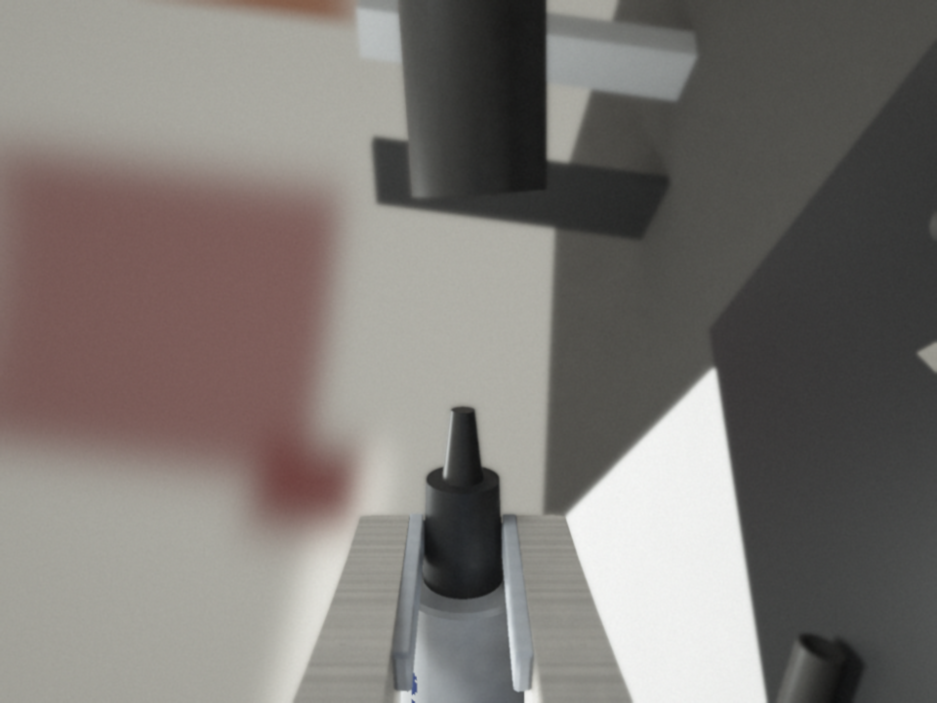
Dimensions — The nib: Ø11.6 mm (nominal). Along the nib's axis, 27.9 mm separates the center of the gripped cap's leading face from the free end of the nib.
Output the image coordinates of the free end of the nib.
(462, 409)
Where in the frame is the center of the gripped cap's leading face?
(479, 194)
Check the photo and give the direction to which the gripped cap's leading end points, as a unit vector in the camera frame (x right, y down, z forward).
[0.05, 0.95, 0.30]
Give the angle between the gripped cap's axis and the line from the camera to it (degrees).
88.1°
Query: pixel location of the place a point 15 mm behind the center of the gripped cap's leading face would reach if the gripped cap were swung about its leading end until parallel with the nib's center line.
(480, 60)
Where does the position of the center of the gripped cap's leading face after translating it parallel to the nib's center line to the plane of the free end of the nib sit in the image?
(478, 416)
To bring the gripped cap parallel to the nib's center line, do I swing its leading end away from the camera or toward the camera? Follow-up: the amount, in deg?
Toward, 6.4°
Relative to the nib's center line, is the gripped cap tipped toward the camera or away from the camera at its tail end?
Toward
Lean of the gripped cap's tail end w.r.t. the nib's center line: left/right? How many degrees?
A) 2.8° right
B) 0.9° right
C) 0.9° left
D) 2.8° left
D
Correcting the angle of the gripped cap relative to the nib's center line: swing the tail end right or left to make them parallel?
Right
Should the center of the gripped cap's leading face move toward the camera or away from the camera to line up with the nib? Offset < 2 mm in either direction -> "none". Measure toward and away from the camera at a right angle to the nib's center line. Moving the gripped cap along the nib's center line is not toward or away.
Away
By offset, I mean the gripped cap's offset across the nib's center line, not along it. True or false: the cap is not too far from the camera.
True
